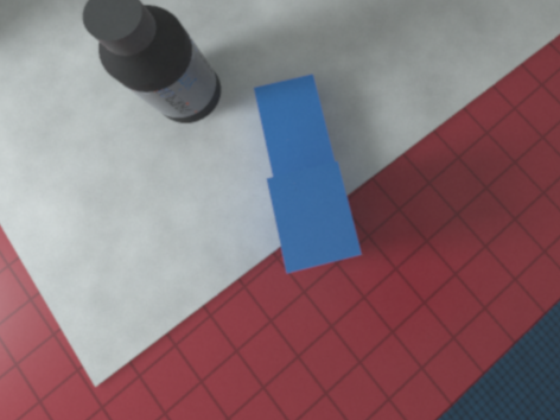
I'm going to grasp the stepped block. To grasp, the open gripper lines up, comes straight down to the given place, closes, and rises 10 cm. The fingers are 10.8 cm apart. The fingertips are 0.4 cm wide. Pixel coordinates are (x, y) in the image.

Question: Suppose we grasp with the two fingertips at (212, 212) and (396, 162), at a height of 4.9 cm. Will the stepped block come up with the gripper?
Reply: Yes
